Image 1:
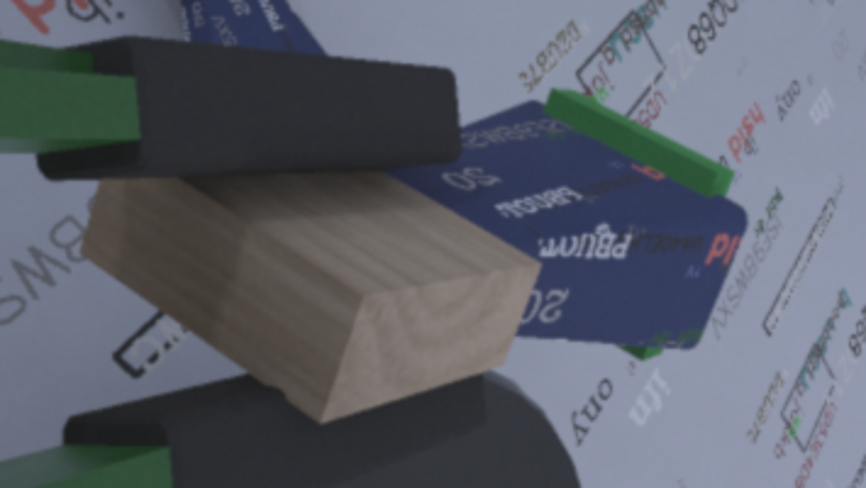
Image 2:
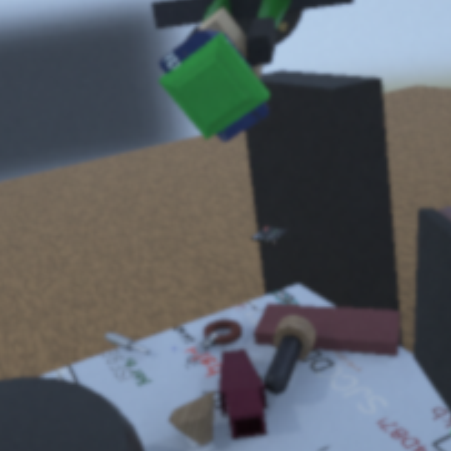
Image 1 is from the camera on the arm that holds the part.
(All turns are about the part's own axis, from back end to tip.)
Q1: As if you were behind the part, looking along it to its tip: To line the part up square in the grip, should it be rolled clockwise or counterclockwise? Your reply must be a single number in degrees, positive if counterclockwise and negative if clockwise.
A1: +30

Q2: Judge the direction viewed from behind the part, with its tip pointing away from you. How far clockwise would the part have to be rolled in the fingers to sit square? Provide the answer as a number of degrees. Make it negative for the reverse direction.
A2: -30

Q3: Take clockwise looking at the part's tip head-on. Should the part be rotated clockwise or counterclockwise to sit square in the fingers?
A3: clockwise

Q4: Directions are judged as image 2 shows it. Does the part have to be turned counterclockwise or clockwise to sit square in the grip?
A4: clockwise
